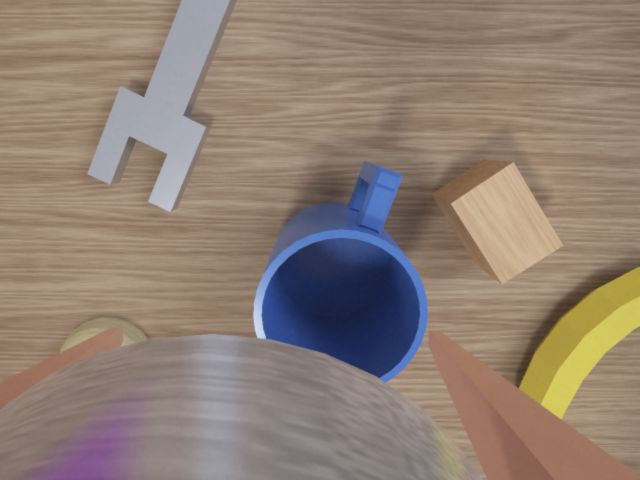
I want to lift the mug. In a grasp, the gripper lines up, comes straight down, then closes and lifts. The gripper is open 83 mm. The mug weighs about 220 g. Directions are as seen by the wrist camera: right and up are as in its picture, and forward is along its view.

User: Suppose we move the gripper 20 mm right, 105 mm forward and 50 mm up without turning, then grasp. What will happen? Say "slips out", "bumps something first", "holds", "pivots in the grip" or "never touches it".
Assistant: holds
